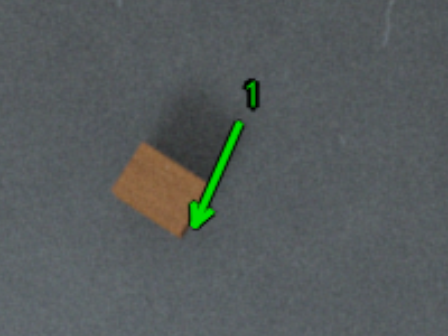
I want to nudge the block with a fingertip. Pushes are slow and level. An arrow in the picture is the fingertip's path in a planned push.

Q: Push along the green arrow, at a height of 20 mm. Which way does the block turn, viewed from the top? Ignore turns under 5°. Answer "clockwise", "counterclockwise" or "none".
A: clockwise

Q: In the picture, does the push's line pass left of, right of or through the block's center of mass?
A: Right of it

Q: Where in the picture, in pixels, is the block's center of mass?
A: (162, 191)

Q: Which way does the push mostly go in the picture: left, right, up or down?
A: down
